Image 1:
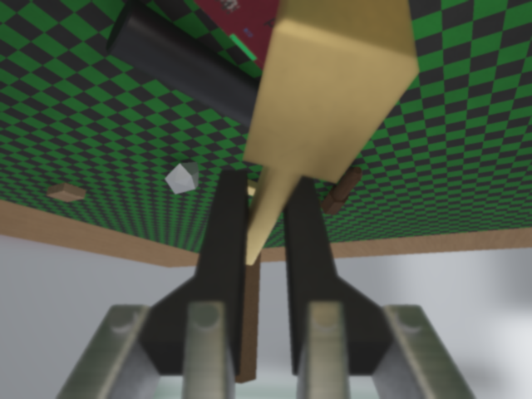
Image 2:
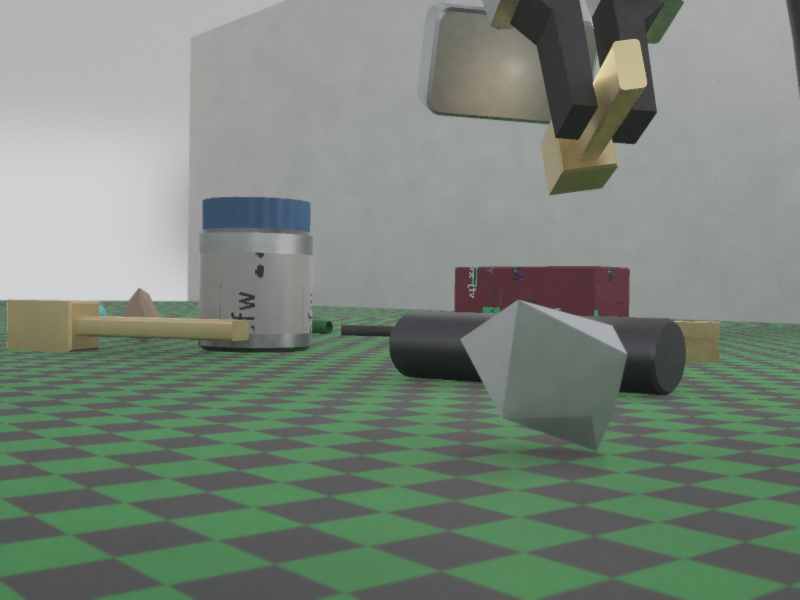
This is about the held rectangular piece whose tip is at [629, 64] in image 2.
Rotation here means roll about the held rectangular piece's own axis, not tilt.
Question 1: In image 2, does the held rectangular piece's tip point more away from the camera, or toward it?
Toward
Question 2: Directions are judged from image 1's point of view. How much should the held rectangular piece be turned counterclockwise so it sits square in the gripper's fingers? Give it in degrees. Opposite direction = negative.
9
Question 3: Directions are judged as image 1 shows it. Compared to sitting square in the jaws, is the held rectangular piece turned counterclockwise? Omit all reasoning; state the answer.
No
